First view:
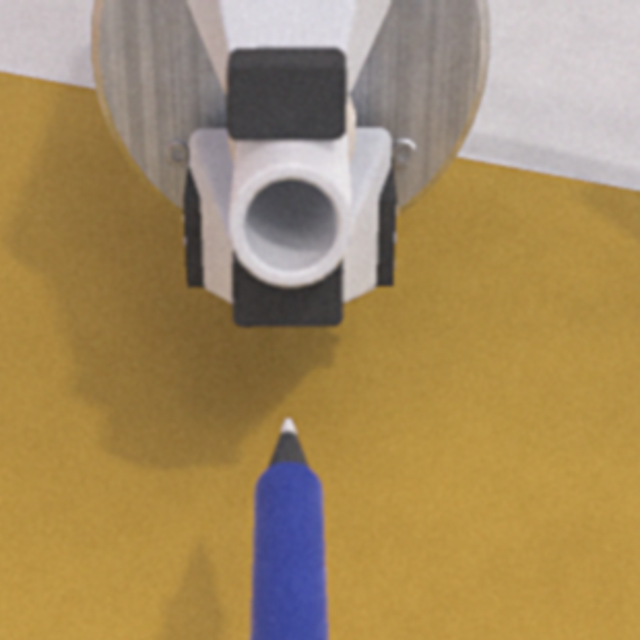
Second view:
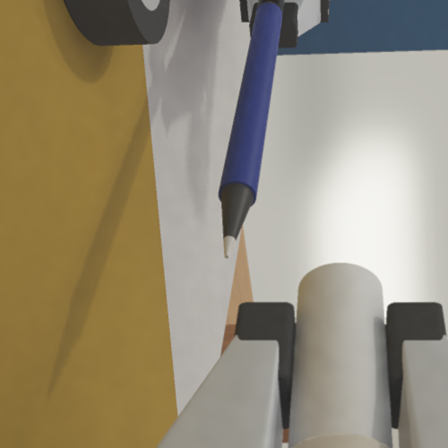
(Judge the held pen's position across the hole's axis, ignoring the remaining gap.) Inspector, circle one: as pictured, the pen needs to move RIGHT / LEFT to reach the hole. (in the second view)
Right
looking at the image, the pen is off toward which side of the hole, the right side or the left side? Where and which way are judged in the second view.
the left side
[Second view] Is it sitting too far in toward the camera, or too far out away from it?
Too far out away from it
